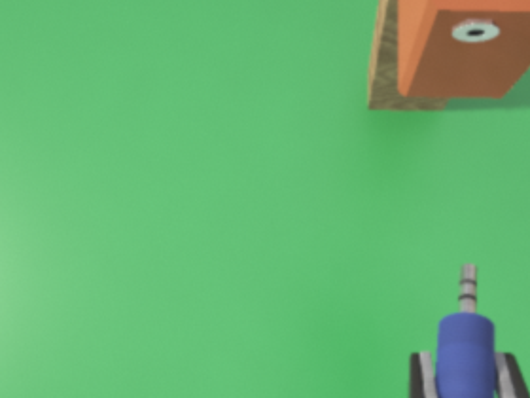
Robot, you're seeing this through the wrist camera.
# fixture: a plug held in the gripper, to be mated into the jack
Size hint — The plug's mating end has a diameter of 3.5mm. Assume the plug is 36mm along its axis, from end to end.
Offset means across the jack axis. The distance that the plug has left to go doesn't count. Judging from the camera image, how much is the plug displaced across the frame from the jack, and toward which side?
1.6 mm toward the left
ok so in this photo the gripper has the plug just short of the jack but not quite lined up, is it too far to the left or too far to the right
too far to the left
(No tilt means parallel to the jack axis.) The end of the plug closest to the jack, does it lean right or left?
It leans right.
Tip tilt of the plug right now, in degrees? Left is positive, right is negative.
-2°
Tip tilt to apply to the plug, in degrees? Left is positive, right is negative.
+2°
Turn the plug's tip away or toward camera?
toward
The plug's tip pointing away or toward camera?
away
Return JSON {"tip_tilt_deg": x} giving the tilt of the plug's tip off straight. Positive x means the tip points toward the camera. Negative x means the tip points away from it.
{"tip_tilt_deg": -35}
